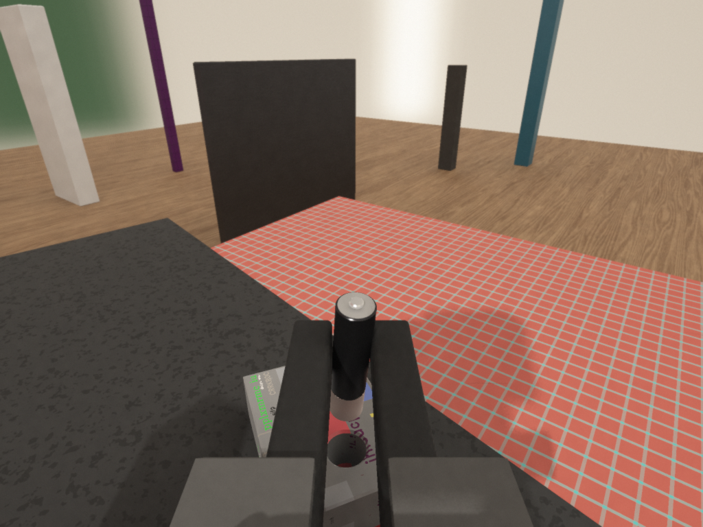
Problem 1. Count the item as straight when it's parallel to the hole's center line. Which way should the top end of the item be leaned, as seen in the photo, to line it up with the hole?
Left

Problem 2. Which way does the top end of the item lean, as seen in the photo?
Right

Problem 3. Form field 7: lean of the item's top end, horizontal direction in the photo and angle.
Right, 3.7°

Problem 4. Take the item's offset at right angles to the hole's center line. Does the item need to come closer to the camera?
Yes.

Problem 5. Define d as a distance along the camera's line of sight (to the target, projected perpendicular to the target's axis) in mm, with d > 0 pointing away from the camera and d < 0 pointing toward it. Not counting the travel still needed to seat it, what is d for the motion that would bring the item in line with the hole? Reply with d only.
-3.7

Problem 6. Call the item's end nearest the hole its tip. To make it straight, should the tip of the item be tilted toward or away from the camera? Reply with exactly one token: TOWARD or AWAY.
TOWARD
